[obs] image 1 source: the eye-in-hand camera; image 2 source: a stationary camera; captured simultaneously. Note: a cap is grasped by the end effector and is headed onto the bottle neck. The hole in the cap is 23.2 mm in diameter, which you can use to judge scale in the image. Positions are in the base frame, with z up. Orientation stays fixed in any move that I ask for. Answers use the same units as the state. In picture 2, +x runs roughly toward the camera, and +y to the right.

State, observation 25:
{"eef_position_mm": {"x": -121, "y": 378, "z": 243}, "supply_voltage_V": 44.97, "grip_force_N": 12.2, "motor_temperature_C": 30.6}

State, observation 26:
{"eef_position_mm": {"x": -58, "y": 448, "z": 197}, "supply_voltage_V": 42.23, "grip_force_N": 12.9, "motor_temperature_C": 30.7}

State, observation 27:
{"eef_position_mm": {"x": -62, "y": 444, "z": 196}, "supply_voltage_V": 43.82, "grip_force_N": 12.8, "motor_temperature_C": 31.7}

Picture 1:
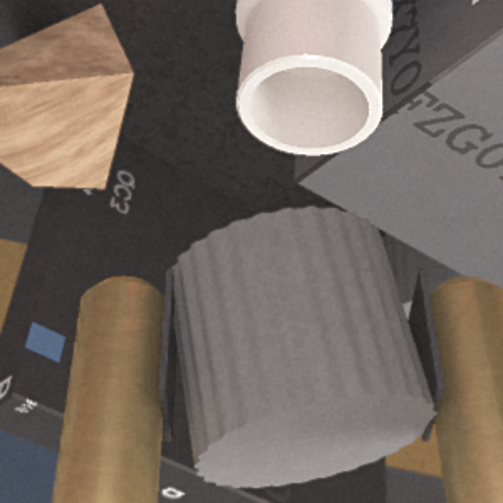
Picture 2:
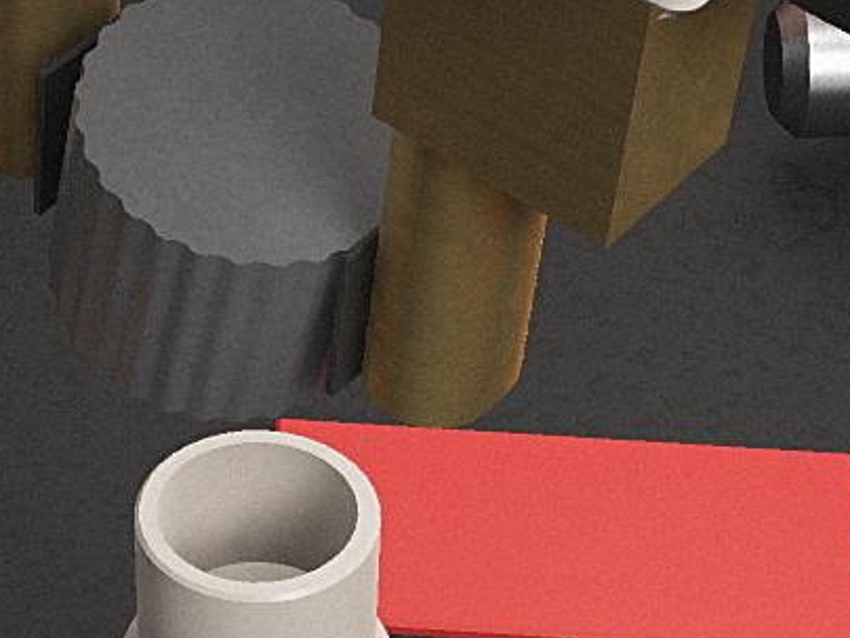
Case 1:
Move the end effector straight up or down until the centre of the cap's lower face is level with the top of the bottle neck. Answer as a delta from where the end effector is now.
{"x": 0, "y": 0, "z": -26}

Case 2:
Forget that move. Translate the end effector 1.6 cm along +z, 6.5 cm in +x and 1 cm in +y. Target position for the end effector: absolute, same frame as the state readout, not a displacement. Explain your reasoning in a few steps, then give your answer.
Now at {"x": -62, "y": 444, "z": 196}
Move by {"x": 65, "y": 10, "z": 16}
x: -62 + 65 = 3
y: 444 + 10 = 454
z: 196 + 16 = 212
So: {"x": 3, "y": 454, "z": 212}
